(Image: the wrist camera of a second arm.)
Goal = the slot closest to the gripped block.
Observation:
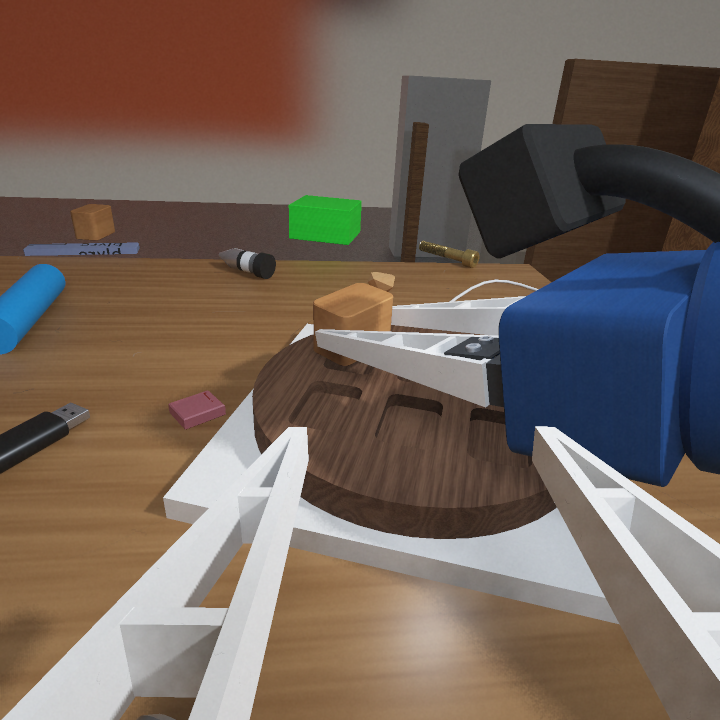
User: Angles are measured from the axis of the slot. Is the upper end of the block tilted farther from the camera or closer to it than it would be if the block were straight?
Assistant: closer
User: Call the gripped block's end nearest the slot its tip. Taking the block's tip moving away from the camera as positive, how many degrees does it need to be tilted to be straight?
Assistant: -3.0°
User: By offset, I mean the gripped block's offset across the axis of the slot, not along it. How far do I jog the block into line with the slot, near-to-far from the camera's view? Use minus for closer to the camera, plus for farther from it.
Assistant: +2.1 mm
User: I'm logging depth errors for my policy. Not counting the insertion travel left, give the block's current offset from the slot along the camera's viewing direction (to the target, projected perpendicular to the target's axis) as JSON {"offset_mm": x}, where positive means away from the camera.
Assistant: {"offset_mm": -2.1}
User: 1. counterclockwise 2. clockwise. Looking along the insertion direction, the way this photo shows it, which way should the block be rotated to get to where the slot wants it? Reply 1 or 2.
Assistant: 1
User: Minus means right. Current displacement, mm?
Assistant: 1.4 mm
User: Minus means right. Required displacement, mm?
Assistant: -1.4 mm
